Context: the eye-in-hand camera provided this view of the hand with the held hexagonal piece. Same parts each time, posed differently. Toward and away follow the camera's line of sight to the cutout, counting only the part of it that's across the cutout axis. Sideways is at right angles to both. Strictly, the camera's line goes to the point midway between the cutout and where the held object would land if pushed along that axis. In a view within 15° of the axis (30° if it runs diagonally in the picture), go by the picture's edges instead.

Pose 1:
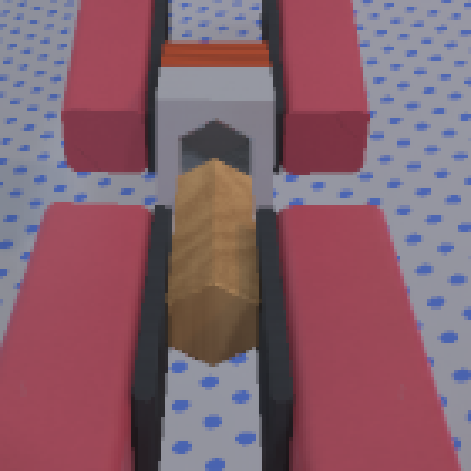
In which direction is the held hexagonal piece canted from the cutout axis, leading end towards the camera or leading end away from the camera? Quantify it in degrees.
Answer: 0 degrees
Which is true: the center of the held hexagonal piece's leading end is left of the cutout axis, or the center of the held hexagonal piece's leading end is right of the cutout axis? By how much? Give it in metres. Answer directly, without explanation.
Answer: 0.0000 m

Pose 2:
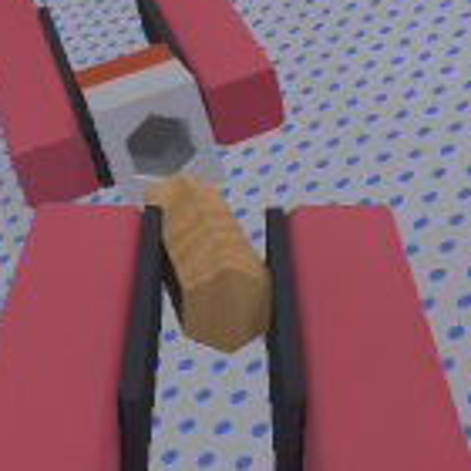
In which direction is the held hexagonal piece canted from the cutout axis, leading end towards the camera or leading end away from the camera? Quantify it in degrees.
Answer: Away, 3 degrees
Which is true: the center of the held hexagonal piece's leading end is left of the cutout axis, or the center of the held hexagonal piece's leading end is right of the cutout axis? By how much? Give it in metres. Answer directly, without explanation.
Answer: Left, 0.0020 m
